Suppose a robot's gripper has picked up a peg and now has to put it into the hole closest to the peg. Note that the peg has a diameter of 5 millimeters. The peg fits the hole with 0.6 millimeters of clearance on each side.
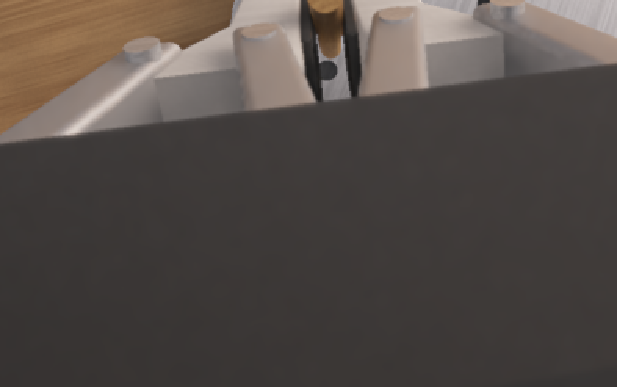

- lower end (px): [330, 47]
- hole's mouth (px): [327, 70]
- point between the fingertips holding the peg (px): [327, 20]
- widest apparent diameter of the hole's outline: 21 px
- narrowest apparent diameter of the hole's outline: 21 px
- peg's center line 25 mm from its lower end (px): [328, 31]
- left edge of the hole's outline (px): [316, 70]
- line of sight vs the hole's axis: 5.5 degrees
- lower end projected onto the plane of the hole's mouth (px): [333, 66]
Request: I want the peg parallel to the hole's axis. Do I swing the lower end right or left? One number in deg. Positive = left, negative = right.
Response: 0.0
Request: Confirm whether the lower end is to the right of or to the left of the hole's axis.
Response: right
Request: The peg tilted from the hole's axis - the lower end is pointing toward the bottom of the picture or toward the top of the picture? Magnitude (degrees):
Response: 0.0 degrees
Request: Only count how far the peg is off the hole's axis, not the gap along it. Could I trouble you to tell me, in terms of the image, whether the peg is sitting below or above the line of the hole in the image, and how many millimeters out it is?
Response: Above, 1 mm
